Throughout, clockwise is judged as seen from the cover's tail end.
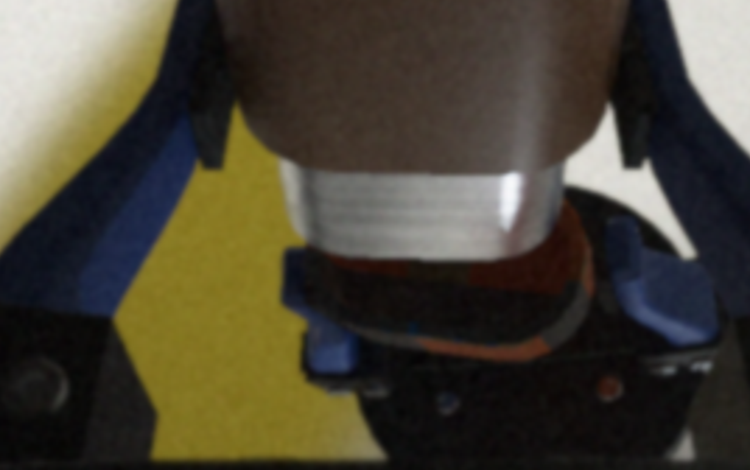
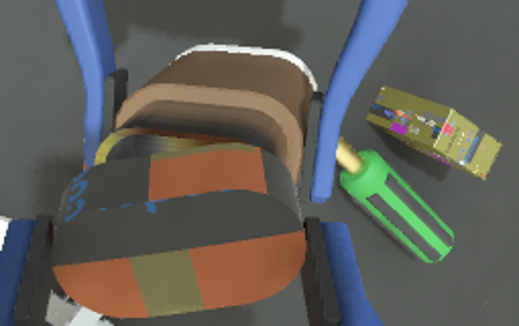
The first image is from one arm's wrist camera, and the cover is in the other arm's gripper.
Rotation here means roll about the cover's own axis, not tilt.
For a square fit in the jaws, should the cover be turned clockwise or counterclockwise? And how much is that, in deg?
12° clockwise

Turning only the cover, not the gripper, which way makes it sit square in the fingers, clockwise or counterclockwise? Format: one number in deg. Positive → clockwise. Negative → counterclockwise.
12
